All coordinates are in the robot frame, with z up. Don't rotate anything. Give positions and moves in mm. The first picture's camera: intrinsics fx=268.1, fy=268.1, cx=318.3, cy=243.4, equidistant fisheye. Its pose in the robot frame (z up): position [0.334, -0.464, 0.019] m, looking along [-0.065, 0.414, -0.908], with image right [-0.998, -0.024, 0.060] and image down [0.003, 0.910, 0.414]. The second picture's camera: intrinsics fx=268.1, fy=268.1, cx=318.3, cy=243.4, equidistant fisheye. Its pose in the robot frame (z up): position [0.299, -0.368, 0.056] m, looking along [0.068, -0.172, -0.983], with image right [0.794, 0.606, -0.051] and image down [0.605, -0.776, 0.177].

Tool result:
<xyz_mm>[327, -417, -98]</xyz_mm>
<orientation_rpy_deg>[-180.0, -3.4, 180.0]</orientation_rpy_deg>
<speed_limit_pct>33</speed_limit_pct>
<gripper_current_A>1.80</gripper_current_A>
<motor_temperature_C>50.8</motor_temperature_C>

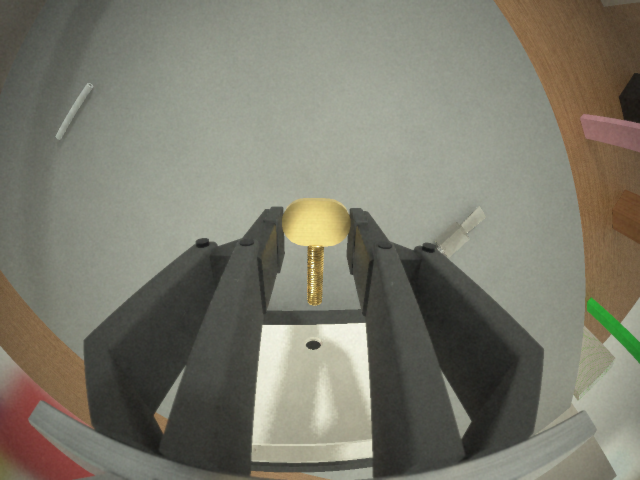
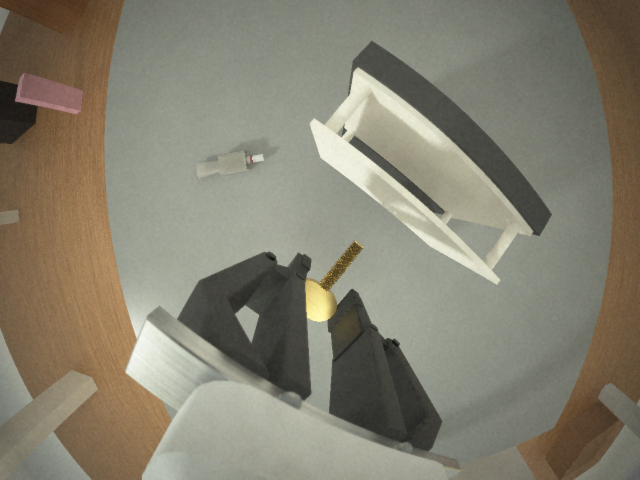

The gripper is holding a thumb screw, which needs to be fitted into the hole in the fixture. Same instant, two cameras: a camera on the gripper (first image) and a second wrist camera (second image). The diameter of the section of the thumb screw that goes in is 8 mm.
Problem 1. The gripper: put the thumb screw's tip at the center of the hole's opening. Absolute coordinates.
[328, -391, -93]
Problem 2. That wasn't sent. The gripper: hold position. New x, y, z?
[327, -417, -98]
